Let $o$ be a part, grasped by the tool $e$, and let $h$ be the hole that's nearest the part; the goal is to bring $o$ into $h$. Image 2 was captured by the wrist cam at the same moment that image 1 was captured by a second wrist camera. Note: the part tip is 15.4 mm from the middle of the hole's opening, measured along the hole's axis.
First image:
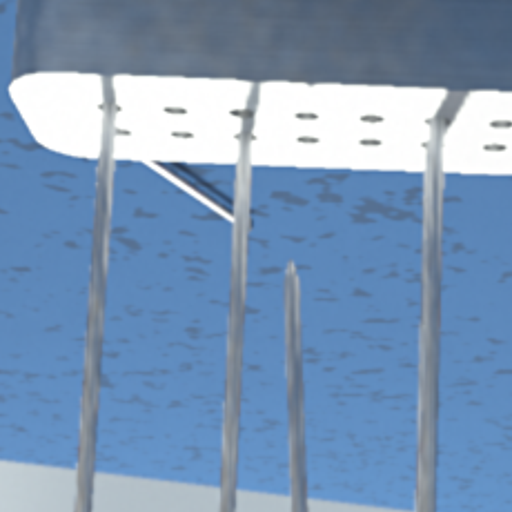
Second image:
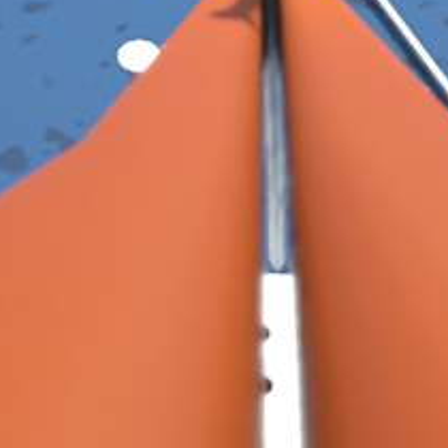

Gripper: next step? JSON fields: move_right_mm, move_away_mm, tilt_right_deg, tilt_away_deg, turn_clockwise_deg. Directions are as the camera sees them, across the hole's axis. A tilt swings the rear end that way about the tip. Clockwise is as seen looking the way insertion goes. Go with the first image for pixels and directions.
{"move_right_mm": 1.4, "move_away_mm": 1.9, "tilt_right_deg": -4, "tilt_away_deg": 3, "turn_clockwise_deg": 0}

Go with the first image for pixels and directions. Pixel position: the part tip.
(290, 259)

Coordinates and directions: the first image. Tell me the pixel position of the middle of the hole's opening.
(308, 140)

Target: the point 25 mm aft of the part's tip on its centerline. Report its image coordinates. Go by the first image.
(298, 470)

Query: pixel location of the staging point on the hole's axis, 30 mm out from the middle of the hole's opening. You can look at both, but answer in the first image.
(297, 386)

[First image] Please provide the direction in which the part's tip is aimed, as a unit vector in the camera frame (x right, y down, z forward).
[-0.05, -0.97, 0.22]

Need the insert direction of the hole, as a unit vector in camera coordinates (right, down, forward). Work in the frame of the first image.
[0.03, -0.98, 0.17]

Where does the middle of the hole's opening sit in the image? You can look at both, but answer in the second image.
(259, 333)

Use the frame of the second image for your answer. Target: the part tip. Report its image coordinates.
(277, 270)

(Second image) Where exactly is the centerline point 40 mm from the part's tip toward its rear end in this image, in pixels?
(271, 37)

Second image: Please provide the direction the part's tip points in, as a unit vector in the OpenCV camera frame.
[0.04, 0.74, 0.67]

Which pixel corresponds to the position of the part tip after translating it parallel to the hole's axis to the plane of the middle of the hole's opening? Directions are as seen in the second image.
(271, 346)

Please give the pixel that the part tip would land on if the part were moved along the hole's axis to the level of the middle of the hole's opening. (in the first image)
(296, 133)

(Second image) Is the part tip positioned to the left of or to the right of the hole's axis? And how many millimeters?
right, 2 mm

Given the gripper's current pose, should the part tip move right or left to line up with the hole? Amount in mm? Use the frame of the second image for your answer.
left, 2 mm
